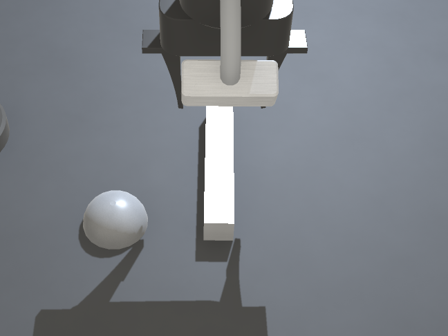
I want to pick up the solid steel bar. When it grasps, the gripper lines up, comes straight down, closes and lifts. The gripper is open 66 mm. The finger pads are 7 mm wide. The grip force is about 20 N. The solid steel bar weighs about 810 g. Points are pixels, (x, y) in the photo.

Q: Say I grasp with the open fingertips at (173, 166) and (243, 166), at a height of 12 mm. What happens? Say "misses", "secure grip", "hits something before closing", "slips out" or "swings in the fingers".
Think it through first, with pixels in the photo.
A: Way in: clear.
The fingers overlap it by 14 mm from their tips.
Width at the pads: 26 mm
Once gripped, the pads press on it head-on.
Weight: about 810 g
Center of mass: (219, 165), 1 mm horizontally from the middle of where it's gripped
The pads can hold that.
Answer: secure grip
